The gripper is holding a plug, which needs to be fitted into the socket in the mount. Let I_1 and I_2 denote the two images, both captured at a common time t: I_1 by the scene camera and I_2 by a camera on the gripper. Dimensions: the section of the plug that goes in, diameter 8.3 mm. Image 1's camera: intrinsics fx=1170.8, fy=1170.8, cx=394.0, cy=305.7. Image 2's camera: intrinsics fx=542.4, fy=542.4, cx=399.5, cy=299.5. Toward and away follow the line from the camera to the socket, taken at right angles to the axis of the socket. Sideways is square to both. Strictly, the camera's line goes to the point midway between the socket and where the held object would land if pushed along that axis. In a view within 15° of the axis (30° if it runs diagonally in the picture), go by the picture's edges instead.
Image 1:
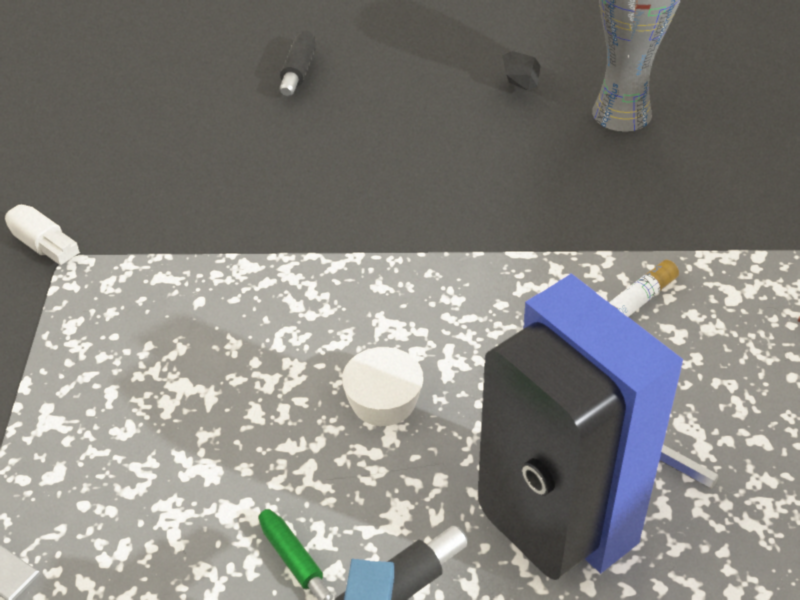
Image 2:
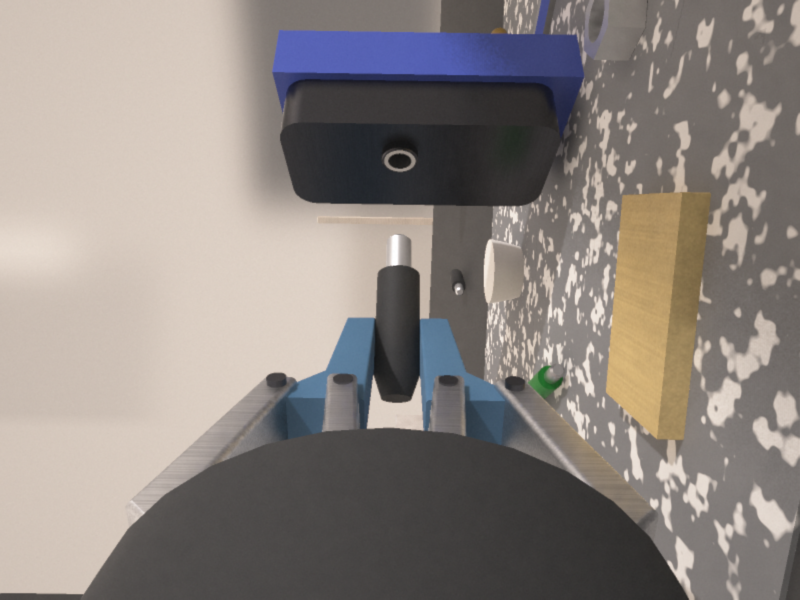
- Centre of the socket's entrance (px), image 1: (533, 480)
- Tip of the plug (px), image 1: (461, 534)
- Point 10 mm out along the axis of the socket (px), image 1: (512, 495)
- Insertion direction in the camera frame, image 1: [0.78, -0.46, 0.42]
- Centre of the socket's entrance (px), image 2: (399, 161)
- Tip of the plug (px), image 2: (399, 238)
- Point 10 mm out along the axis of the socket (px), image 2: (399, 183)
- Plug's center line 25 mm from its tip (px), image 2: (398, 306)
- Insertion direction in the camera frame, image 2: [0.02, -0.90, 0.44]
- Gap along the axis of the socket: 33.5 mm
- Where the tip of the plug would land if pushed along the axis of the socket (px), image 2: (400, 160)
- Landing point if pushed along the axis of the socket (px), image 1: (534, 481)
